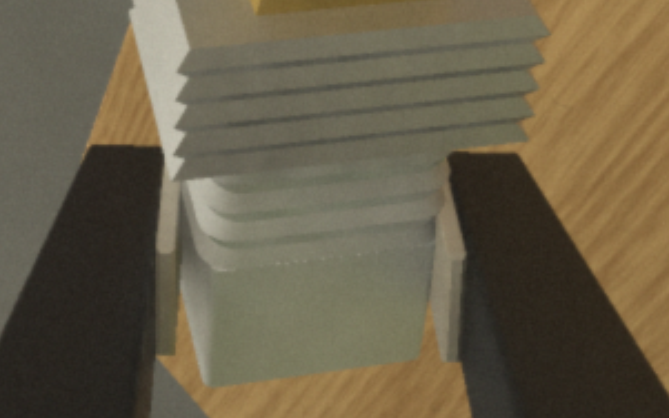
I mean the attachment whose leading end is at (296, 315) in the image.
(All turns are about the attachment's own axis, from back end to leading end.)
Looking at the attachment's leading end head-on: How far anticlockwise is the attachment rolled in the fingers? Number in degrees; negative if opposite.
-13

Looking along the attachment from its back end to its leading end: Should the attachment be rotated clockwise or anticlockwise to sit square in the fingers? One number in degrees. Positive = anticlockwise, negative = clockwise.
-13
